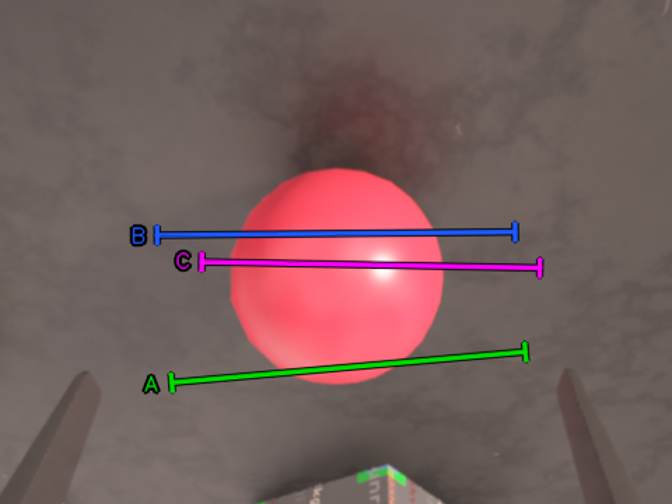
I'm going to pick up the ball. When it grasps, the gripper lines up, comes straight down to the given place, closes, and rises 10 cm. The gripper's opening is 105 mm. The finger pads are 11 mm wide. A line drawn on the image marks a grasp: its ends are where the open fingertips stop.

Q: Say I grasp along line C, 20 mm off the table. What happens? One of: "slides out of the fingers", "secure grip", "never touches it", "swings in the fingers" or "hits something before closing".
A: secure grip
